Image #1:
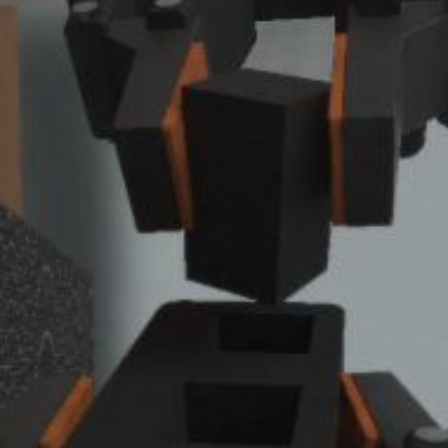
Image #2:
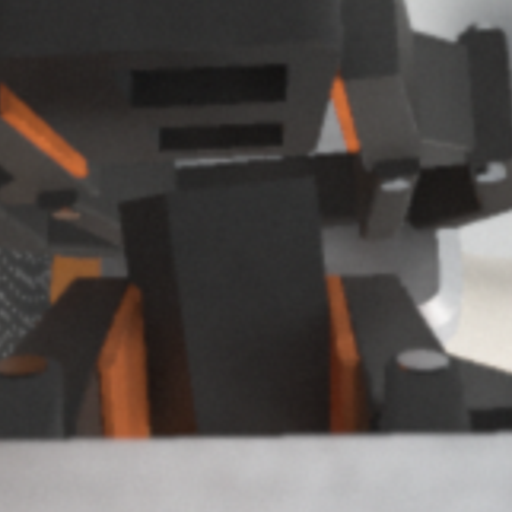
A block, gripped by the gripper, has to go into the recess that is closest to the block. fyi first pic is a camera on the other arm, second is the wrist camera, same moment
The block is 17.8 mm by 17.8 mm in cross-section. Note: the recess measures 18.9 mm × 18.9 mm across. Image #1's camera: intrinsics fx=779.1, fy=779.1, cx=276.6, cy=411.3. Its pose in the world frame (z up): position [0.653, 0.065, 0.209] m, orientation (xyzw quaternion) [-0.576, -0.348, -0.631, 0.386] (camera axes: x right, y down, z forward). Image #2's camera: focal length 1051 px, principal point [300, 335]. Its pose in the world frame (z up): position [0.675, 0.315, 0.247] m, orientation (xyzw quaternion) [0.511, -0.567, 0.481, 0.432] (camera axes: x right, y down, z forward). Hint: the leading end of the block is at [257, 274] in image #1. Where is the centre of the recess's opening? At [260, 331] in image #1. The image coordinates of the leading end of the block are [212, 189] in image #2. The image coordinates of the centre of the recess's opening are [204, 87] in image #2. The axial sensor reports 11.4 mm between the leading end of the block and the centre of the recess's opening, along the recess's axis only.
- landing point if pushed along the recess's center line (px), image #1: [259, 336]
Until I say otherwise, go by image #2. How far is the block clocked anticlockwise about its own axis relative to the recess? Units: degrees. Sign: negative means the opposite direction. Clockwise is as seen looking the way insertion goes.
-24
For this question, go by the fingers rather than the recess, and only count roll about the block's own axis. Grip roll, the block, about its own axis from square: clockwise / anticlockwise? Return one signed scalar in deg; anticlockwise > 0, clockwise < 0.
-25
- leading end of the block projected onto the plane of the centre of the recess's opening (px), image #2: [207, 92]
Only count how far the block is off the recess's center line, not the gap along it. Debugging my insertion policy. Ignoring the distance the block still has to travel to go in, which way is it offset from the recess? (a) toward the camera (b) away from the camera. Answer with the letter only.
b
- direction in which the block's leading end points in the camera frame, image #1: [-0.05, 0.83, 0.56]
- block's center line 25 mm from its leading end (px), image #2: [239, 399]
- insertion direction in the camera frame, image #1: [0.02, 0.89, 0.46]
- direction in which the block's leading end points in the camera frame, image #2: [-0.12, -0.99, -0.12]
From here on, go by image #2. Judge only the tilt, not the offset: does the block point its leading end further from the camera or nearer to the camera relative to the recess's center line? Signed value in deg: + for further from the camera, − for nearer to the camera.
-6
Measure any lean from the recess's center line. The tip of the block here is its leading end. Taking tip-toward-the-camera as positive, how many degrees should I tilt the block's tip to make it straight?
-6 degrees
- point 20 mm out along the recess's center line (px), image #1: [257, 221]
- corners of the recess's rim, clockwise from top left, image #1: [217, 312], [315, 314], [308, 354], [198, 351]
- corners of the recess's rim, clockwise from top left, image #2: [109, 71], [288, 63], [285, 102], [132, 108]
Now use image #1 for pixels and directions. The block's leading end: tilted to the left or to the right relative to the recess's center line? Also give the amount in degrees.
left, 3°
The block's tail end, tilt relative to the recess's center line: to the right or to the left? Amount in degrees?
right, 3°
